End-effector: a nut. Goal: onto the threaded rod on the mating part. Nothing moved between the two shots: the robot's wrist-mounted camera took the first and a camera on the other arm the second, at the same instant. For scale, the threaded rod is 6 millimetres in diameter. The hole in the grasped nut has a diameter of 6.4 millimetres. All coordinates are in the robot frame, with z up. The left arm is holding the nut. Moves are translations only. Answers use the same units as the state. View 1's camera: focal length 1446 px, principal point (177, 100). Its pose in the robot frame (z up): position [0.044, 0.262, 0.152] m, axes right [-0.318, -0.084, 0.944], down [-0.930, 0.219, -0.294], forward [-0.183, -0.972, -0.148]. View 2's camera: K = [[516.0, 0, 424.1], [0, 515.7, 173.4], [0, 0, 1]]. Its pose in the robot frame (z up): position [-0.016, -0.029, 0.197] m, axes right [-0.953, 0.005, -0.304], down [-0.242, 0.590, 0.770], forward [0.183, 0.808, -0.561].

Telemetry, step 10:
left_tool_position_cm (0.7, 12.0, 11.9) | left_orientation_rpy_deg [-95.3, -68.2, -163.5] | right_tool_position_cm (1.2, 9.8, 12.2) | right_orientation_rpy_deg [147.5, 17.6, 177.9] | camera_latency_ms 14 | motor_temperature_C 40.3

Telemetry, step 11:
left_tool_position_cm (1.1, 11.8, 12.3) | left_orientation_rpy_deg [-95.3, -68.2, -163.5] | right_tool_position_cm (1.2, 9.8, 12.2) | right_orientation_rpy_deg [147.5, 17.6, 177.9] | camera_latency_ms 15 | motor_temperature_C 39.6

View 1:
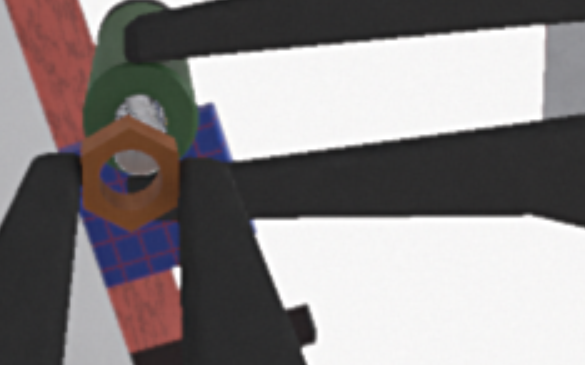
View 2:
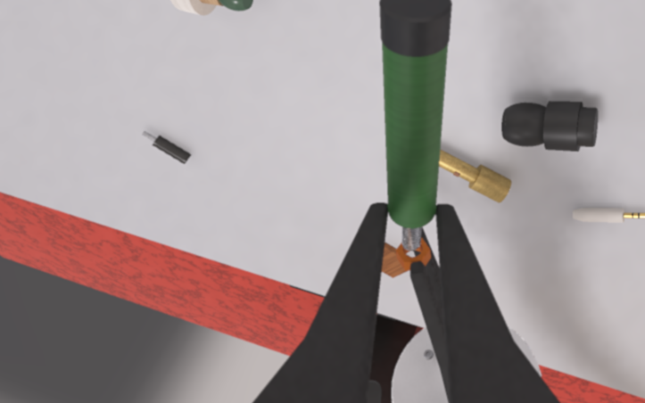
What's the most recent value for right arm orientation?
[147.5, 17.6, 177.9]
